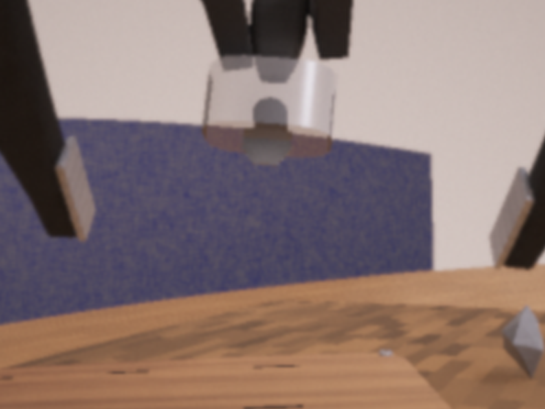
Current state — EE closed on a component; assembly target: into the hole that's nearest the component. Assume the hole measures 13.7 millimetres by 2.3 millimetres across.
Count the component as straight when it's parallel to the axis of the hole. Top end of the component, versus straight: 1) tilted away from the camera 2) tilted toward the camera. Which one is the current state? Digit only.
1
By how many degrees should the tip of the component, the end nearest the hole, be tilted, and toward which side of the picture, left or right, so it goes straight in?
8° to the right
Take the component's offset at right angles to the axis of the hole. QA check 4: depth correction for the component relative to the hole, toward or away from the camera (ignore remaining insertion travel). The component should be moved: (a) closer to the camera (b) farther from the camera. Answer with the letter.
b
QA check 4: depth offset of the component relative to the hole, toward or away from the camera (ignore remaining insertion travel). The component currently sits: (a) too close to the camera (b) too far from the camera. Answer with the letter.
a
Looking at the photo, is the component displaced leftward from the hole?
Yes
